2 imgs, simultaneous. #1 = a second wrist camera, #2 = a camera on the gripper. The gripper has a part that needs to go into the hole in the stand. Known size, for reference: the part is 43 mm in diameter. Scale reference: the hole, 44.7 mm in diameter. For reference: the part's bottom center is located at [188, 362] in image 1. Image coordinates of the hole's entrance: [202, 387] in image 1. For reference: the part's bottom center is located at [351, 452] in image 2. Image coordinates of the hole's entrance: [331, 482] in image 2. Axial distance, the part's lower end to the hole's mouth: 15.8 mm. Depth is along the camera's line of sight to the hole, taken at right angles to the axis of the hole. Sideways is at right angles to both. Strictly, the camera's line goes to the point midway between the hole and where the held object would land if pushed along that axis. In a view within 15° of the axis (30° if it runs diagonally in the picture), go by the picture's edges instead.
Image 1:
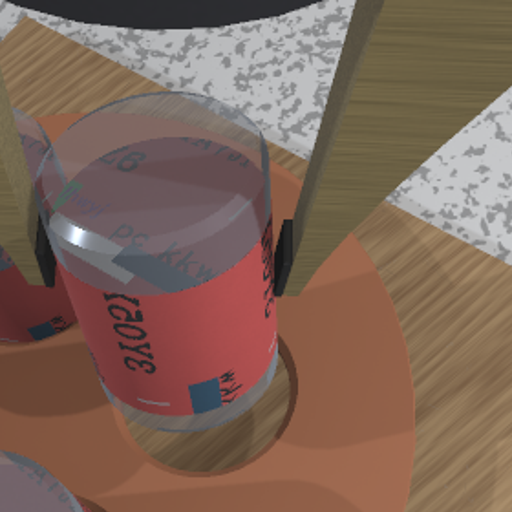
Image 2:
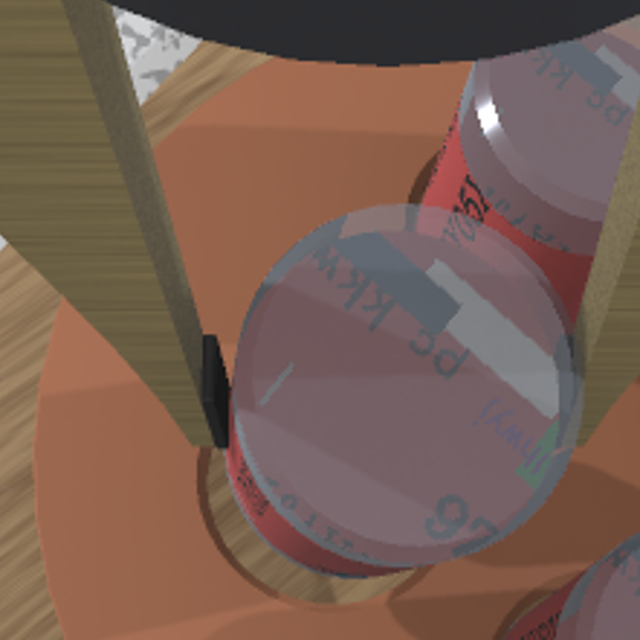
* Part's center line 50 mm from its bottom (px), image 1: [156, 201]
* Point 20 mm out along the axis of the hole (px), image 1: [191, 354]
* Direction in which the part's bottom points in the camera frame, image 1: [0.15, 0.53, 0.84]
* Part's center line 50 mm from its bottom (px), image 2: [402, 396]
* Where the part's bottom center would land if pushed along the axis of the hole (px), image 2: [339, 482]
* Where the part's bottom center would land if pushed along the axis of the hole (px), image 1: [197, 387]

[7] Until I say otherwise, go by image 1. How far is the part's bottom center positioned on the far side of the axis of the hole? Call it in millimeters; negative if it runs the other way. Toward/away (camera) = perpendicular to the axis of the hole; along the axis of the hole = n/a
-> 0.5

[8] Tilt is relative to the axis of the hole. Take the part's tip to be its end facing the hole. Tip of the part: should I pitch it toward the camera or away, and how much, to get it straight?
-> Away, 11°

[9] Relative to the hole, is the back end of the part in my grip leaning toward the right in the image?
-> Yes

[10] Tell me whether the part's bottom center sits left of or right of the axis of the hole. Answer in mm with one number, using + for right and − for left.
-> -1.4

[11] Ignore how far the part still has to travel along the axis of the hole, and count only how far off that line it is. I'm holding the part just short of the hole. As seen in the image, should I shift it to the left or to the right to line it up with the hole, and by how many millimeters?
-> To the right, 1.4 mm
